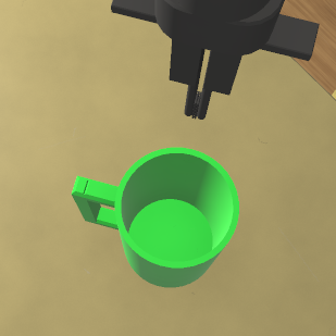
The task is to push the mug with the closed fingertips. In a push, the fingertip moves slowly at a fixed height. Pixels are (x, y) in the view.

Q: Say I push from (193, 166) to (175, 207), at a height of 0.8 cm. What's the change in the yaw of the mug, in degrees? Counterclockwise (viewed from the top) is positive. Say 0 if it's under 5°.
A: 0

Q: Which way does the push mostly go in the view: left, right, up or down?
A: down
